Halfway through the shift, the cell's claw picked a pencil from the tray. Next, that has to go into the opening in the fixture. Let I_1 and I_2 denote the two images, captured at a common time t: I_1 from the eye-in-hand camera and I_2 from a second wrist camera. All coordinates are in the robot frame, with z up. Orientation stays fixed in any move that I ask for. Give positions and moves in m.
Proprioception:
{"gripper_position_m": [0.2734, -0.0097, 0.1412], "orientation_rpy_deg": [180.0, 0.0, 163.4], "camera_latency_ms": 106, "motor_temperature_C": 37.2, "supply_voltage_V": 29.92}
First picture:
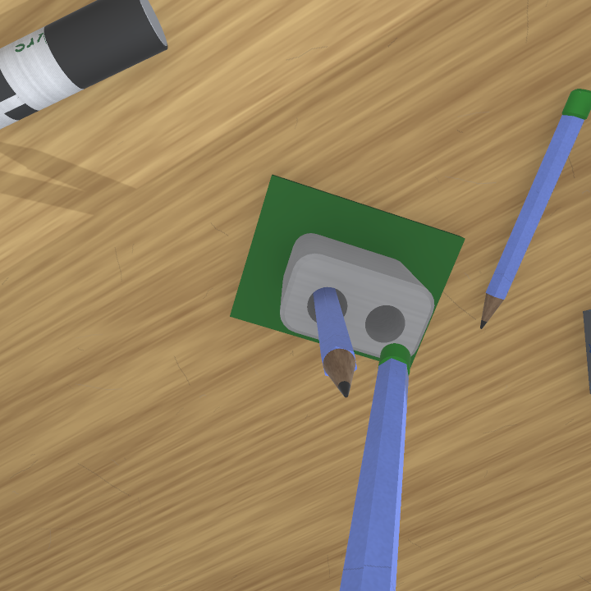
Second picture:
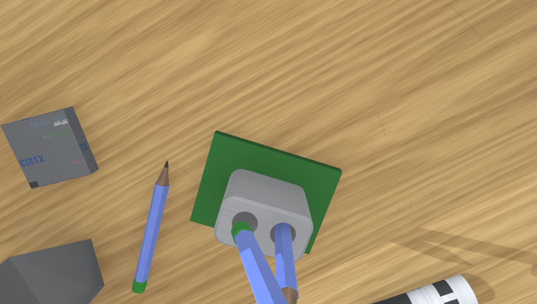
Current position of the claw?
[0.2734, -0.0097, 0.1412]
